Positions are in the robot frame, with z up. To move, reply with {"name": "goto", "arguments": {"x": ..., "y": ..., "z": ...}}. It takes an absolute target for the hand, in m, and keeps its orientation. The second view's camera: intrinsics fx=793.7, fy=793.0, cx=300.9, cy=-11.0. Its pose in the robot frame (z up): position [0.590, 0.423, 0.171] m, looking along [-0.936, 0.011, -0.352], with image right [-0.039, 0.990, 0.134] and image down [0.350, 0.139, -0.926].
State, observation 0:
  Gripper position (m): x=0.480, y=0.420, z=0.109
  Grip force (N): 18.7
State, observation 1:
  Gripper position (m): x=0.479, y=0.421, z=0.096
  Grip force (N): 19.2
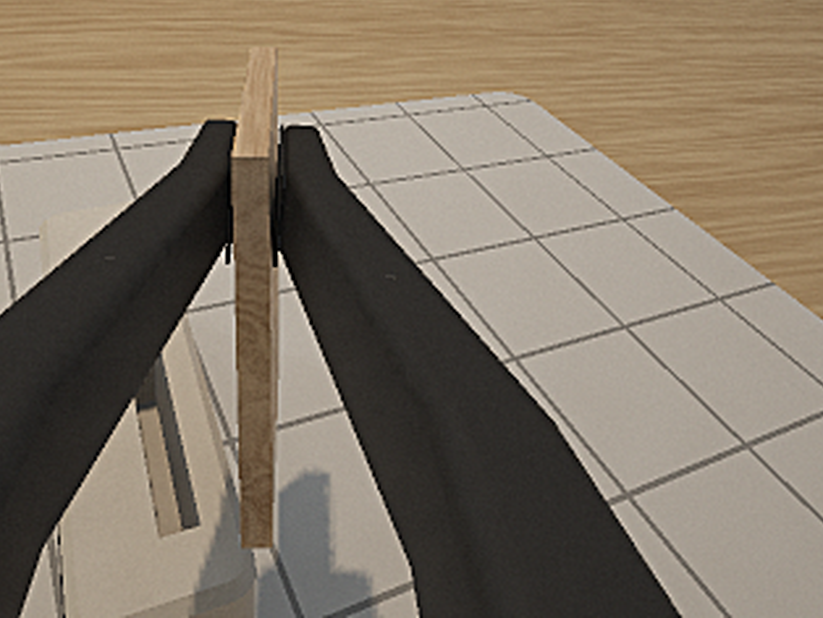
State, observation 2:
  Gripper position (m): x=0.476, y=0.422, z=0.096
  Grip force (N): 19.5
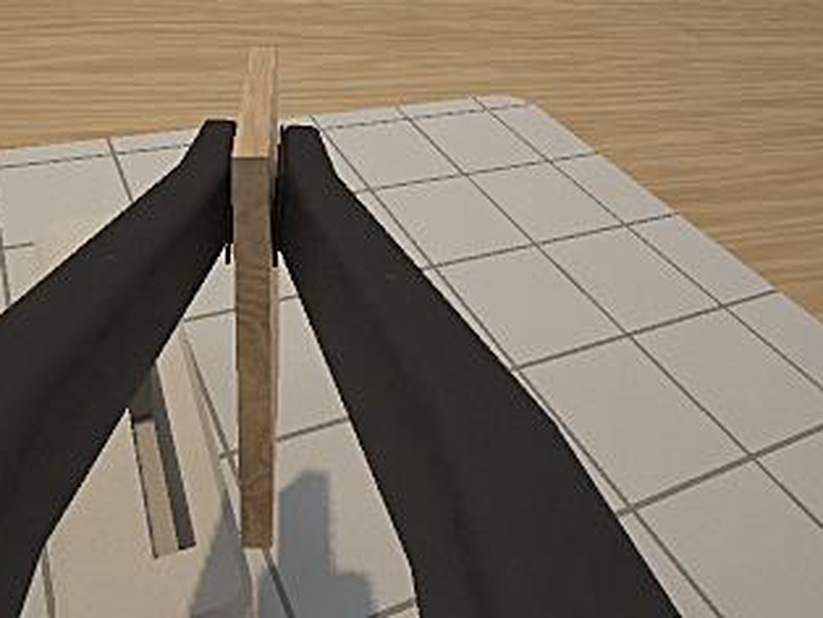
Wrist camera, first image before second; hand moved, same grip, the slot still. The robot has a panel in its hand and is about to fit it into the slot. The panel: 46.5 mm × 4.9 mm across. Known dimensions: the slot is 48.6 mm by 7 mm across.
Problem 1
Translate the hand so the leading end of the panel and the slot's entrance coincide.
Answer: {"name": "goto", "arguments": {"x": 0.473, "y": 0.401, "z": 0.090}}
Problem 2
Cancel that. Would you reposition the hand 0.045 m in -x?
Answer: {"name": "goto", "arguments": {"x": 0.431, "y": 0.422, "z": 0.096}}
